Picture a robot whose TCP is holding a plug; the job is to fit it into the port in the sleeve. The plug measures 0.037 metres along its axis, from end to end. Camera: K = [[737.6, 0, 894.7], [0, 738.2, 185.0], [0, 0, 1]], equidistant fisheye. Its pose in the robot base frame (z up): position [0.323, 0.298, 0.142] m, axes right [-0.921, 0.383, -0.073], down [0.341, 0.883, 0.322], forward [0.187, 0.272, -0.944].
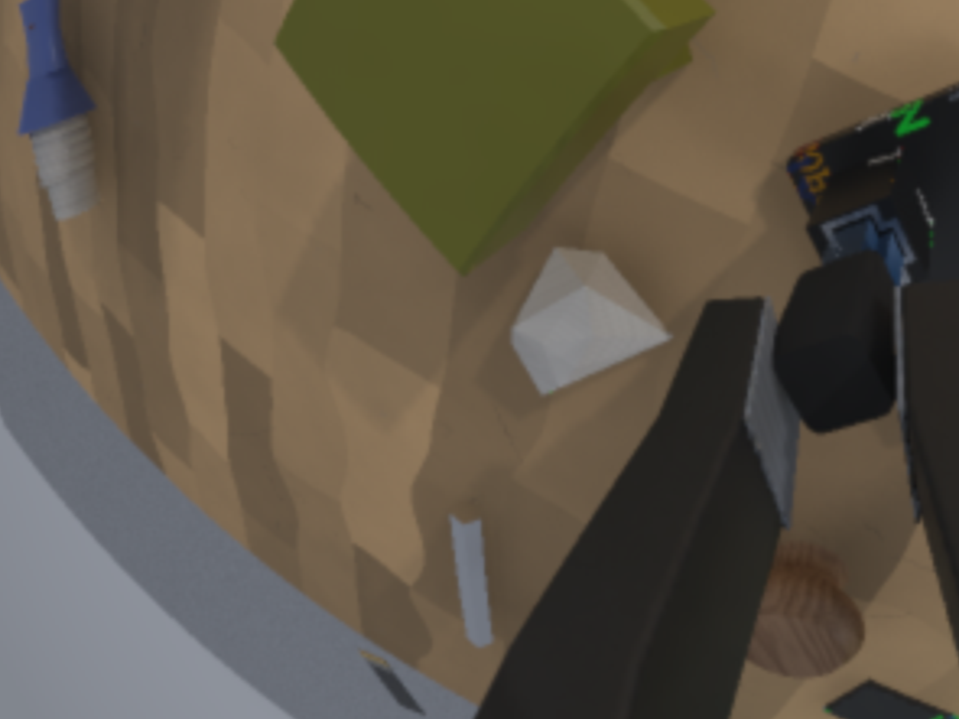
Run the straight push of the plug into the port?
Yes. It's lined up and straight, so push it straight in.
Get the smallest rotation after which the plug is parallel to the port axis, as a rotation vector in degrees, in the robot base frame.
[0, 0, 0]
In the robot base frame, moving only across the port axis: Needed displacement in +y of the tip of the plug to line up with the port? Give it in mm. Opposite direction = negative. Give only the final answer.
-0.1
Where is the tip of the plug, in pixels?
(866, 257)
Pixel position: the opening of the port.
(866, 253)
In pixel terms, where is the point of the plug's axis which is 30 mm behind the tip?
(840, 356)
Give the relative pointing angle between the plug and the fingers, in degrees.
13 degrees
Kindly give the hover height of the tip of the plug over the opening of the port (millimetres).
1.0 mm
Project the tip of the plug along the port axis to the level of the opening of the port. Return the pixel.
(866, 254)
